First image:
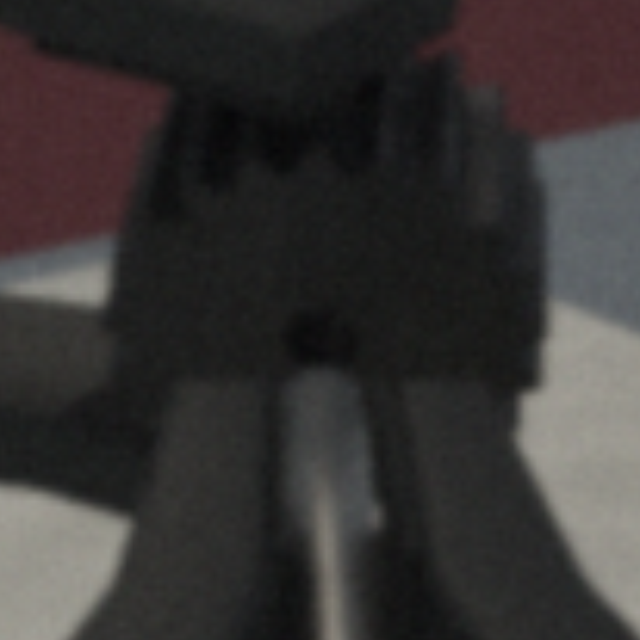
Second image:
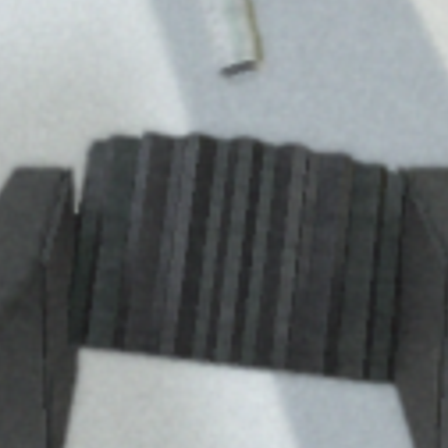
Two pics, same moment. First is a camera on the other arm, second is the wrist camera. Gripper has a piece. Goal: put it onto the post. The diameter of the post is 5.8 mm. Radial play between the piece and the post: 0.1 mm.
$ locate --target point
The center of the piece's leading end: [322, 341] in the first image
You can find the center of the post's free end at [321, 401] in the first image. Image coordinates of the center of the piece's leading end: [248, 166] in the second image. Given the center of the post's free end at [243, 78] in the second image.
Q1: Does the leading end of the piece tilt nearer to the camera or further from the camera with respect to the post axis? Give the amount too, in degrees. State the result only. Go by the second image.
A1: 4° nearer

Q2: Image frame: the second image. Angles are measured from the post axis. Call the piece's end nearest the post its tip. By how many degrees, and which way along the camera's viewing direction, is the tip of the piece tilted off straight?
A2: 4° toward the camera

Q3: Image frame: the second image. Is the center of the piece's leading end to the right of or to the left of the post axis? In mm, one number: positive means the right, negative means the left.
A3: -1.5

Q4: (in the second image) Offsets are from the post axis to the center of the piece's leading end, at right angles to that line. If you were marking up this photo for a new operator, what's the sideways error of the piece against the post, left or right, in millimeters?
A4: Left, 1.5 mm
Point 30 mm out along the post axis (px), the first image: [312, 285]
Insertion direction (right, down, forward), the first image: [0.00, 0.27, -0.96]
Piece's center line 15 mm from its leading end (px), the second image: [232, 307]
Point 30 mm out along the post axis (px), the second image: [302, 351]
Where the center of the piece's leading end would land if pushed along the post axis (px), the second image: [230, 81]
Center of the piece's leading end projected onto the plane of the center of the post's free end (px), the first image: [326, 382]

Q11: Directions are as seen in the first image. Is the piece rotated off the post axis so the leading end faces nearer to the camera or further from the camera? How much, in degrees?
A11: 17° further

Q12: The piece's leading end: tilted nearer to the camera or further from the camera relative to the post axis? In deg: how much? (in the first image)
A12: 17° further
